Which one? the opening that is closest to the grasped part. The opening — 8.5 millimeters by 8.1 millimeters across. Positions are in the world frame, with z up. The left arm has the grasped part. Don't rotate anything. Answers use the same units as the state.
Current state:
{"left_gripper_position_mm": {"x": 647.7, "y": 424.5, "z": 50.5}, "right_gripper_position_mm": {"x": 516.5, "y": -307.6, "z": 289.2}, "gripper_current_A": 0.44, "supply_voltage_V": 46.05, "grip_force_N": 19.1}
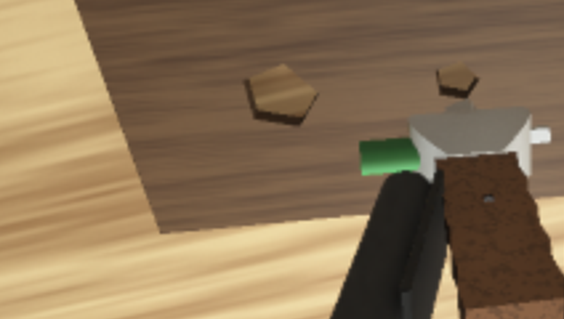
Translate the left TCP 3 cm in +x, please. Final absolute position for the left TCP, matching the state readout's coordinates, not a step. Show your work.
Now at {"x": 647.7, "y": 424.5, "z": 50.5}
Move by {"x": 30.0, "y": 0.0, "z": 0.0}
x: 647.7 + 30.0 = 677.7
y: 424.5 + 0.0 = 424.5
z: 50.5 + 0.0 = 50.5
Final answer: {"x": 677.7, "y": 424.5, "z": 50.5}
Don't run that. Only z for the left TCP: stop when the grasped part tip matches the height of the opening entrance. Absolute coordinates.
{"x": 647.7, "y": 424.5, "z": 39.6}
